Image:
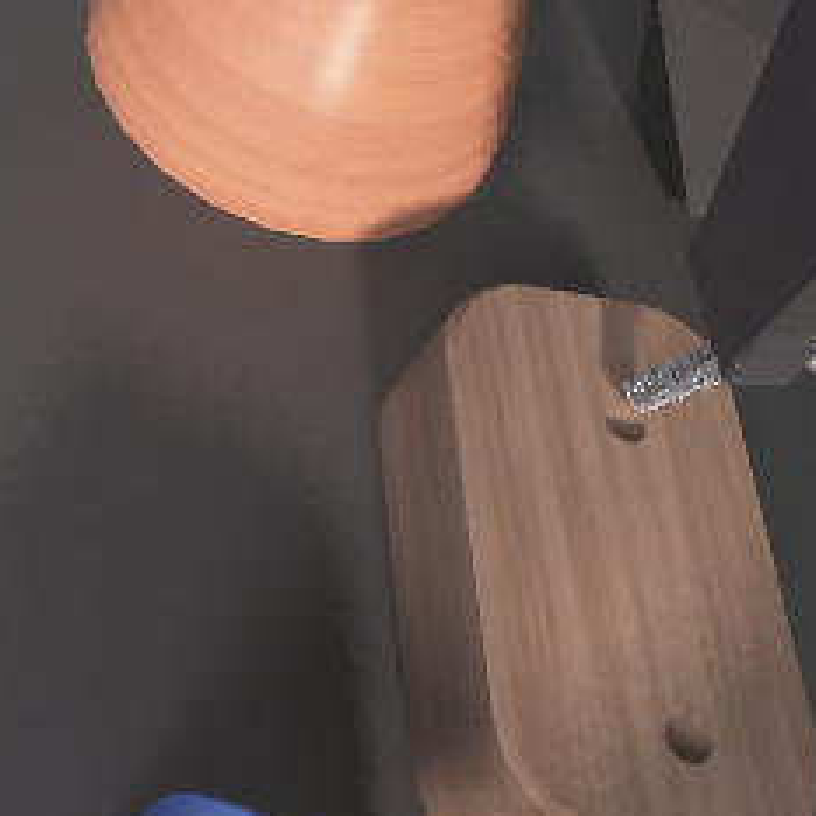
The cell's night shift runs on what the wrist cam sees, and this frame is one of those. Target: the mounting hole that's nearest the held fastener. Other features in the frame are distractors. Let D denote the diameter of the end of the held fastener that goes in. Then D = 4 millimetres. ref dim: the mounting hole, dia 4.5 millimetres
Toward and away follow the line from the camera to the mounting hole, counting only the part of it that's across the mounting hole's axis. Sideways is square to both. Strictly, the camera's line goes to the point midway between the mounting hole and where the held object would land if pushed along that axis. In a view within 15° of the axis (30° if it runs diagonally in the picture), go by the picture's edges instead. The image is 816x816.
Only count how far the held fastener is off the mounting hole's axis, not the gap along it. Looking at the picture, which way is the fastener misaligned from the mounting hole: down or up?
Up
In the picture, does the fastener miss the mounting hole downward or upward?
It misses upward in the picture.
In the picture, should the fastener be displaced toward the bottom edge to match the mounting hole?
Yes
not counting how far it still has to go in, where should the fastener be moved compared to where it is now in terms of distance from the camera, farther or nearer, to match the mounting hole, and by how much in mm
nearer, 1.1 mm
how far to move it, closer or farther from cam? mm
closer, 1.1 mm
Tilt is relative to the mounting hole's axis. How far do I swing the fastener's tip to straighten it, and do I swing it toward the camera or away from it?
17°, away from the camera
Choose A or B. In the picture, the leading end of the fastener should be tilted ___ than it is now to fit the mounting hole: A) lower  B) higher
A
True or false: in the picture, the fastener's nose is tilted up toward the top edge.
True
